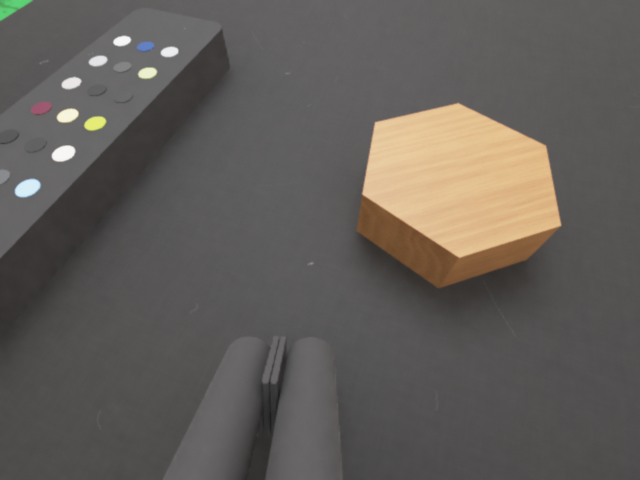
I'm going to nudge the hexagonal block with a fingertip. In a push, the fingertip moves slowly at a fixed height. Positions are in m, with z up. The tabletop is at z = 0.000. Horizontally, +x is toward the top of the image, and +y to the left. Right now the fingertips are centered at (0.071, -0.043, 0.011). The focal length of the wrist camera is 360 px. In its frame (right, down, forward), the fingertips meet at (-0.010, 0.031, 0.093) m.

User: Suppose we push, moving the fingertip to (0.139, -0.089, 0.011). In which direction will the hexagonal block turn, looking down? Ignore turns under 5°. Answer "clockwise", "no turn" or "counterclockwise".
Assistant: clockwise

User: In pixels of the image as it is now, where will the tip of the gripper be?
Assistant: (420, 165)
